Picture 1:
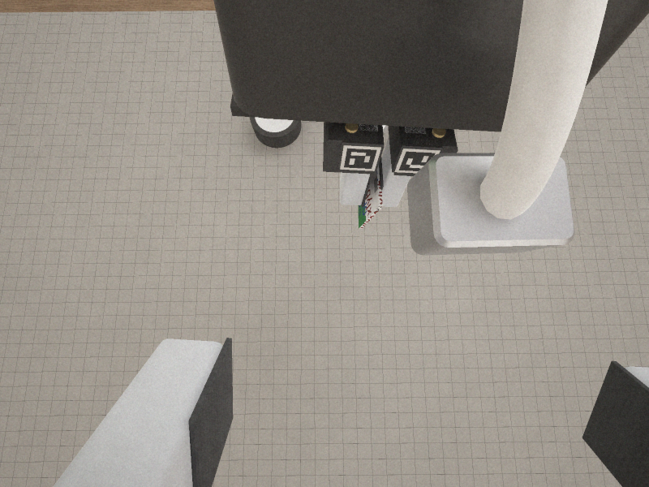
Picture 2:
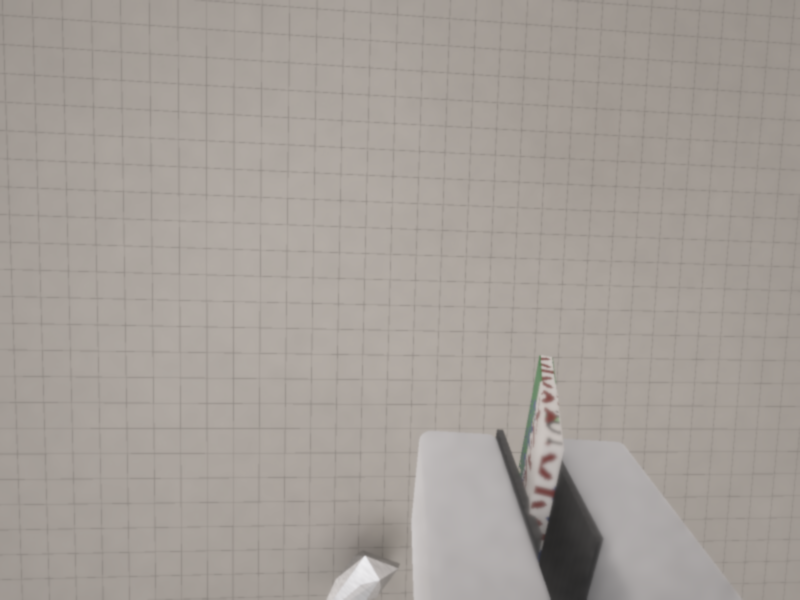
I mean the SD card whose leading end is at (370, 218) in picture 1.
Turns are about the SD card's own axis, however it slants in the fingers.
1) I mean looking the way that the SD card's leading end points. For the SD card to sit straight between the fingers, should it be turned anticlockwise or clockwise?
Clockwise
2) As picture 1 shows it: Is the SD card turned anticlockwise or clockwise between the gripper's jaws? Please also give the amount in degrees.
16° clockwise
